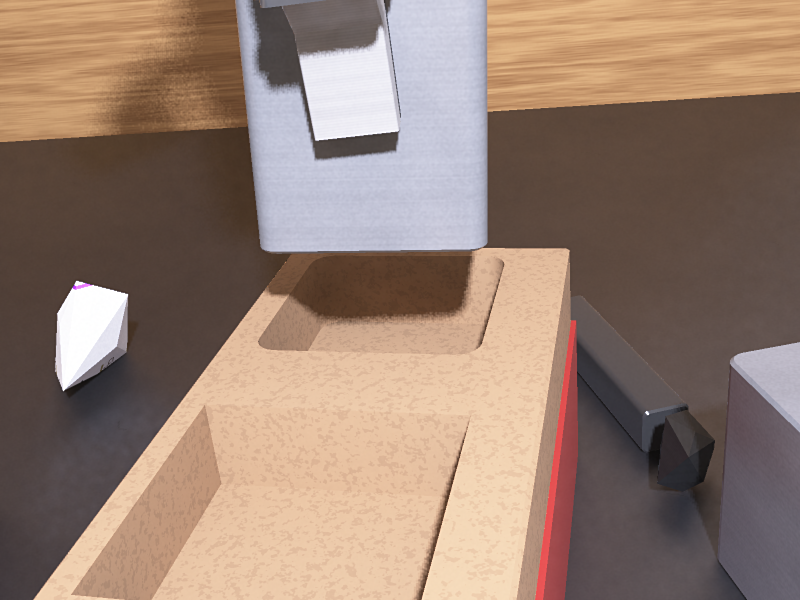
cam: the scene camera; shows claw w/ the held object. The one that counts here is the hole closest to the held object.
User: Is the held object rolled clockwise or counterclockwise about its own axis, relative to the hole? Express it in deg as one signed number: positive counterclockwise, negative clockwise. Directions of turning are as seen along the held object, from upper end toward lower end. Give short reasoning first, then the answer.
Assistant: Across its lower end, its midline runs from (280, 215) to (482, 213)
Matched to the hole, that would run from (284, 210) to (481, 218)
So it's rolled about 9° counterclockwise
Answer: 9
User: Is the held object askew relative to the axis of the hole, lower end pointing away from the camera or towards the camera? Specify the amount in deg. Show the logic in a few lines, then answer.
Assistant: If it were straight, the held object would be seen about 69° from end-on
It's seen about 70° from end-on
Its upper end leans 70 - 69 = 1° away from the camera, so its lower end points towards the camera
Answer: 1° towards
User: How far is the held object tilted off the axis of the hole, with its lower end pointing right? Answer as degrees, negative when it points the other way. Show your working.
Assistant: Lower end at (380, 214)
10 mm back along its center line: (378, 174)
If it were straight, that would be at (376, 174)
The difference has a component of 2.3 px right
At about 4.26 px/mm, that's 2.3 / 4.26 = 0.5 mm
Its upper end leans asin(0.5 / 10) = 3° that way, so its lower end points left
Answer: -3
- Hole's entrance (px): (387, 299)
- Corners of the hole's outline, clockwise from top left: (316, 255), (506, 256), (478, 355), (251, 349)
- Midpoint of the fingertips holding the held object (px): (371, 87)
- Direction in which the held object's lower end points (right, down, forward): [0.04, 0.91, 0.42]
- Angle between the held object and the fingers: 6°
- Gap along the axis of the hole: 22.0 mm
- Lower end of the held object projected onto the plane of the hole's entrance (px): (389, 296)
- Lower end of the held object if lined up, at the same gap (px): (379, 217)
